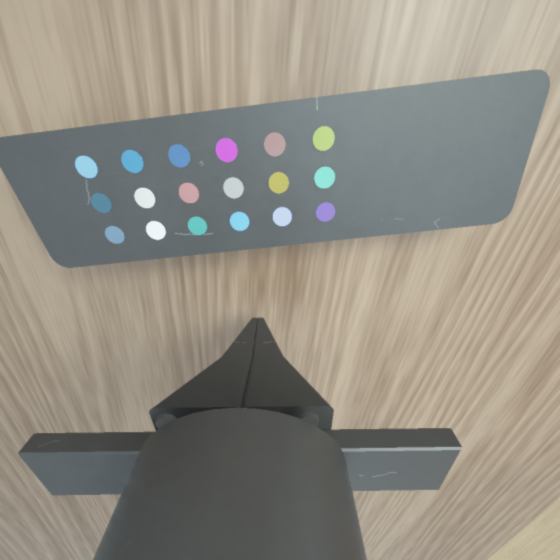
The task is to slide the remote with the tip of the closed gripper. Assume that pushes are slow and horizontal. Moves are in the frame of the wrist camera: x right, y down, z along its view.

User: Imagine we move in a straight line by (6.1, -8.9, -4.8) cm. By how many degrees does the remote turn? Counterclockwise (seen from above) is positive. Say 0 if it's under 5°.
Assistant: 29
